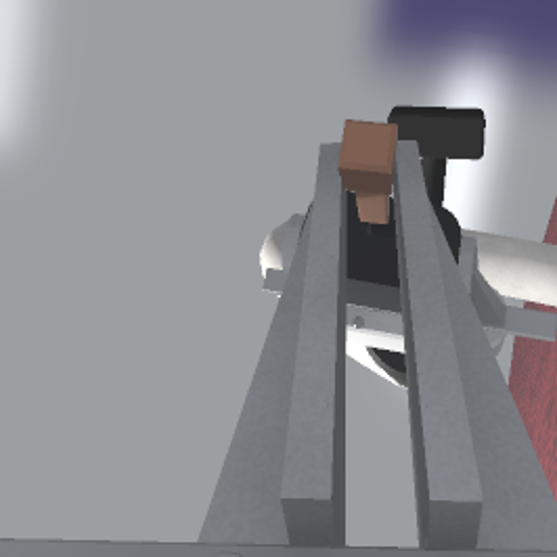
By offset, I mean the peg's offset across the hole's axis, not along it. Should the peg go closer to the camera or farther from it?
Farther

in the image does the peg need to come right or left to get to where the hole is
right

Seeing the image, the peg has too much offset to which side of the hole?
The left

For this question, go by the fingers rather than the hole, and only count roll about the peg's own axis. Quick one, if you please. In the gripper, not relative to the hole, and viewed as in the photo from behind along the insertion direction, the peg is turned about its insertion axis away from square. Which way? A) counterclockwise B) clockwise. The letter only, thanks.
B

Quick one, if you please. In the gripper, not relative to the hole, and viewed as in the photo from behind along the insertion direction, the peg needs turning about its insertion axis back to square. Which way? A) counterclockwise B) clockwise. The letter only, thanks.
A
